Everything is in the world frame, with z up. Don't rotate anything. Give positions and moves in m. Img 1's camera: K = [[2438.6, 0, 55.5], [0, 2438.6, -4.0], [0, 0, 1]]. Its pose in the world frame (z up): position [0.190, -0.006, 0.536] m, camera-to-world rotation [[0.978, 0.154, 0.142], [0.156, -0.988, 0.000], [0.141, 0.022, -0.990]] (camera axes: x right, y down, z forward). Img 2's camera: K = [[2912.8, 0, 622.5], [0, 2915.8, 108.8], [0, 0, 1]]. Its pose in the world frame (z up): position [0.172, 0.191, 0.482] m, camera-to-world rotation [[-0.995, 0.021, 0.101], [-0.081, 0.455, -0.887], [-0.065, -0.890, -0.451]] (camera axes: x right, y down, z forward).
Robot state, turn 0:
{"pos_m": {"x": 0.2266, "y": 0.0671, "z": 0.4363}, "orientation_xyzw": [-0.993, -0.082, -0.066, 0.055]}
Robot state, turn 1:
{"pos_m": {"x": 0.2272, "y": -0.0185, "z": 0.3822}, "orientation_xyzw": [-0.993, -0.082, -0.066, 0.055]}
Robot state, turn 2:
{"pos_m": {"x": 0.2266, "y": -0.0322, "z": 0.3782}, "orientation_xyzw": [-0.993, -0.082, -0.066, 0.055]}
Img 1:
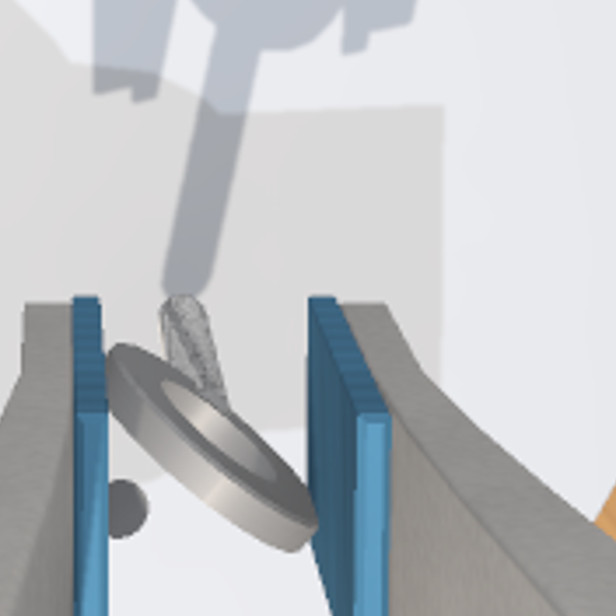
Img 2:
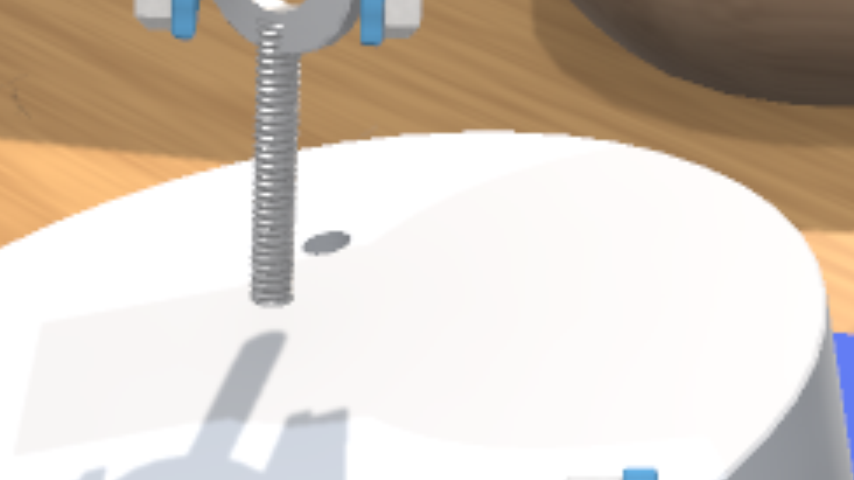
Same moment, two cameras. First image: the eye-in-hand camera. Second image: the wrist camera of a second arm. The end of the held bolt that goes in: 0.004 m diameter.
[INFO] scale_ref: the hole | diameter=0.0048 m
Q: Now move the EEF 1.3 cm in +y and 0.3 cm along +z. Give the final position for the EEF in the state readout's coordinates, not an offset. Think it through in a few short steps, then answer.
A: Now at {"x": 0.2266, "y": -0.0322, "z": 0.3782}
Move by {"x": 0.0000, "y": 0.0130, "z": 0.0030}
x: 0.2266 + 0.0000 = 0.2266
y: -0.0322 + 0.0130 = -0.0192
z: 0.3782 + 0.0030 = 0.3812
So: {"x": 0.2266, "y": -0.0192, "z": 0.3812}
